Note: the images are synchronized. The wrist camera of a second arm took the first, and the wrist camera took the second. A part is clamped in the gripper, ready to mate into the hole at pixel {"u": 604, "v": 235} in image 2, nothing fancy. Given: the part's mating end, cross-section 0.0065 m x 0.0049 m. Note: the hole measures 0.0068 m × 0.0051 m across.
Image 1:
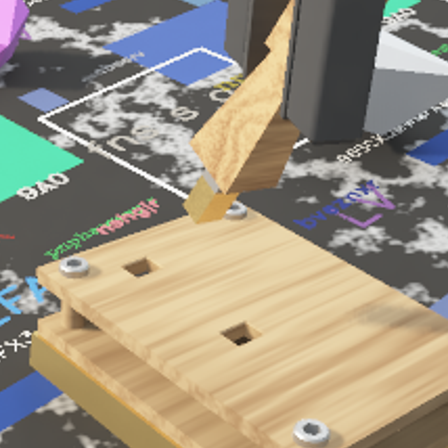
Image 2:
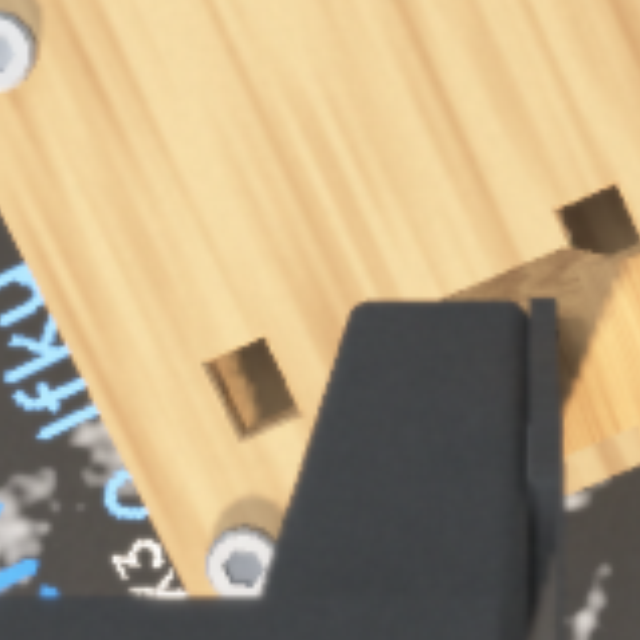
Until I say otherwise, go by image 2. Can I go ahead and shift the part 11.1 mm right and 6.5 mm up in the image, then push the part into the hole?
Not yet. Tilt the part's tail end 20° left and 16° down in the image, pivoting on its tip. Twist it 3° counterclockwise, as seen from its tail end. Then make that move, and guide it straight in.
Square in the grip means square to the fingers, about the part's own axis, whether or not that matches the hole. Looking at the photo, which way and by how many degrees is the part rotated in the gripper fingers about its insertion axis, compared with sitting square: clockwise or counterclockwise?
counterclockwise, 23°
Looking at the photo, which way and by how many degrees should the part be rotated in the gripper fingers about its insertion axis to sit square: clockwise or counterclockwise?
clockwise, 23°
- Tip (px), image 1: (201, 212)
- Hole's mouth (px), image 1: (242, 333)
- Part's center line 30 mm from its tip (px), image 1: (278, 95)
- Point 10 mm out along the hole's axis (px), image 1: (247, 289)
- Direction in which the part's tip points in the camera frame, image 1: [-0.42, 0.57, 0.70]
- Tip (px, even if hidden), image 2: (457, 379)
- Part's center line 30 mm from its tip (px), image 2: (613, 356)
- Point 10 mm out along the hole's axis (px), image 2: (607, 260)
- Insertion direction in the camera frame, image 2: [0.00, -0.20, 0.98]
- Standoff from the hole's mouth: 21.0 mm
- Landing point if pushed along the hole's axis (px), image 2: (464, 316)
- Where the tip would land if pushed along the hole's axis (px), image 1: (193, 306)
